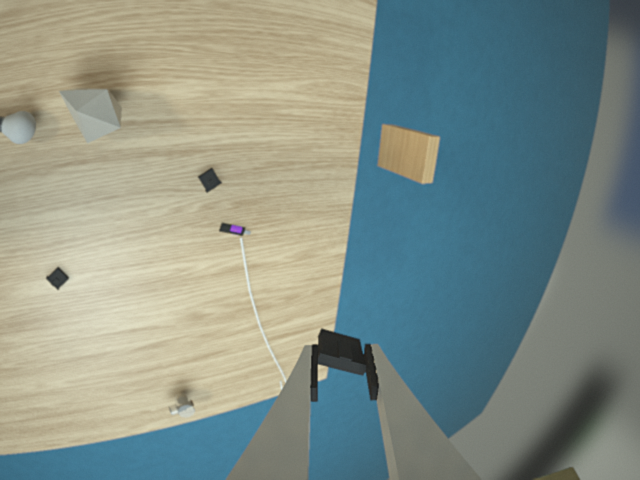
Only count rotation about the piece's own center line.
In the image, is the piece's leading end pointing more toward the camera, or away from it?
Away

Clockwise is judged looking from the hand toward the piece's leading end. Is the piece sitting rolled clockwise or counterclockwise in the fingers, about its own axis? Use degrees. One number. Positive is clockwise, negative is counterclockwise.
19.5

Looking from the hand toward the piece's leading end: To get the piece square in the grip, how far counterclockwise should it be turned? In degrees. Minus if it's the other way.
19.5

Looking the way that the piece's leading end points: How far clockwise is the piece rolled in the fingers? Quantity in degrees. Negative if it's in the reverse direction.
19.5

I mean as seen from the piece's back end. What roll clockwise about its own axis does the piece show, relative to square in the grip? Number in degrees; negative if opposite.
19.5
